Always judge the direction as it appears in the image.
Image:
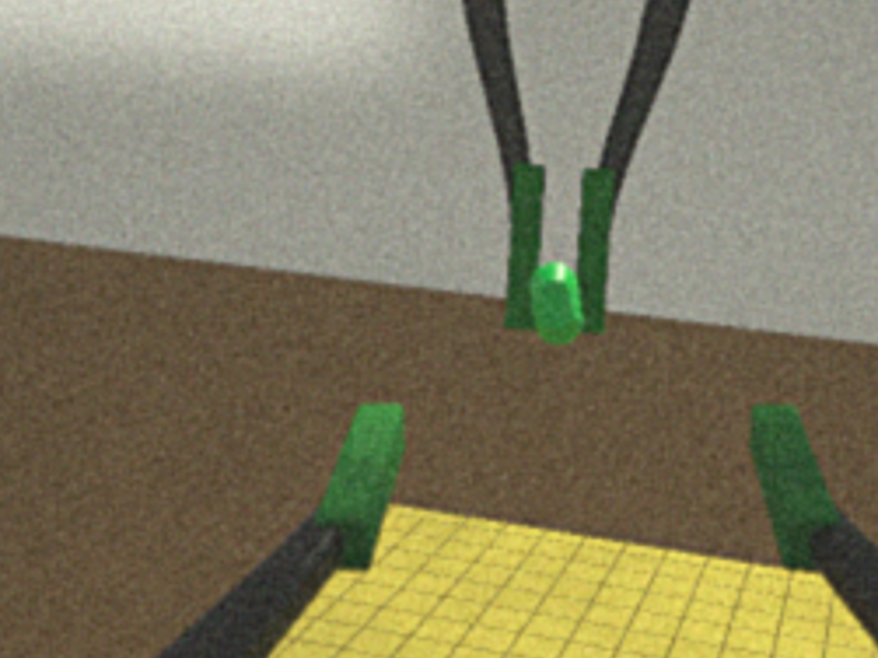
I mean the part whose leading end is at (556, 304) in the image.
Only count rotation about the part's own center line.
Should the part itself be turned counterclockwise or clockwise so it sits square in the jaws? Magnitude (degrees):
Clockwise, 11 deg

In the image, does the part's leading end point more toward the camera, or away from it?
Toward

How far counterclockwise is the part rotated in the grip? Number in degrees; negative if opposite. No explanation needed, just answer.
11
